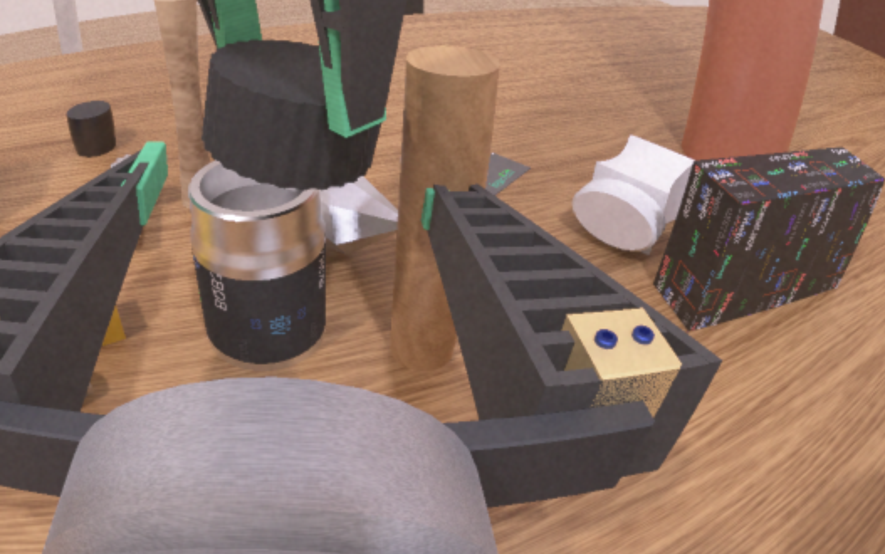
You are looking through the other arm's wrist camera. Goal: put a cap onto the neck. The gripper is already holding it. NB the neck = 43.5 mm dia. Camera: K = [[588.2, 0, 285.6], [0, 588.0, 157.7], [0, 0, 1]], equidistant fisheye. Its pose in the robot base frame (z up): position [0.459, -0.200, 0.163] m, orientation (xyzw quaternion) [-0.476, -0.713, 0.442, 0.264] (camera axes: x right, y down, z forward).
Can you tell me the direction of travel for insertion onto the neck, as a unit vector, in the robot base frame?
[0.00, 0.00, -1.00]
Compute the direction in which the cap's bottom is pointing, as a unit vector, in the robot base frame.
[0.08, -0.18, -0.98]
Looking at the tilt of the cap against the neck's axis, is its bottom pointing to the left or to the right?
Left
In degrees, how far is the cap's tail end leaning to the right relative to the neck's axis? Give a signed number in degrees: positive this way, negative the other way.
11.1
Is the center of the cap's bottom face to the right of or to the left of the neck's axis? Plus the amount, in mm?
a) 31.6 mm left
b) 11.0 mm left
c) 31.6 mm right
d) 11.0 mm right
d
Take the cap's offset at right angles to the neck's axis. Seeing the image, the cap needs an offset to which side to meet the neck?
The left
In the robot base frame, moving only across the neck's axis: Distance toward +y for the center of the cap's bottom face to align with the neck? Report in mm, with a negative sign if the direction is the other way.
-18.2
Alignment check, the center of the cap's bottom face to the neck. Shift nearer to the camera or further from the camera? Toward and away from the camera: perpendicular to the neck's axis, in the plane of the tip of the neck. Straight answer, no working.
Further
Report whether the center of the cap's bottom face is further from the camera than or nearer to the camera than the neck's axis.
Nearer
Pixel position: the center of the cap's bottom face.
[287, 144]
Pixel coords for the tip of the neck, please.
[253, 181]
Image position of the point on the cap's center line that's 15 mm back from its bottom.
[296, 95]
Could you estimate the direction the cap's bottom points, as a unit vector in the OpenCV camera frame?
[-0.15, 0.87, 0.47]
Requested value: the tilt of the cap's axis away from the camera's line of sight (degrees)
63.5
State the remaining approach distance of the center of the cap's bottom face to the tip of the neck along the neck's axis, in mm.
21.9 mm
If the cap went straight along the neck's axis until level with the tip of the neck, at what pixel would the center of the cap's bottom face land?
[290, 209]
